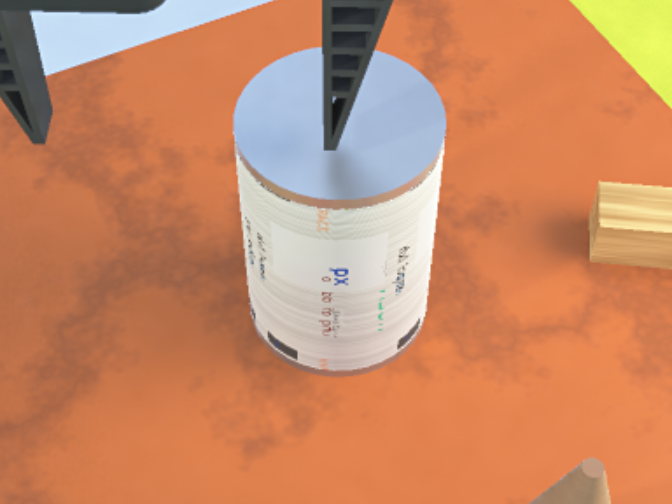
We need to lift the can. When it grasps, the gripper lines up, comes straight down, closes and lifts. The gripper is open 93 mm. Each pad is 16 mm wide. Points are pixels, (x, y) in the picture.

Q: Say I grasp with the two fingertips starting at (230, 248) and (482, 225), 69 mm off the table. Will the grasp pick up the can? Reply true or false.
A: true
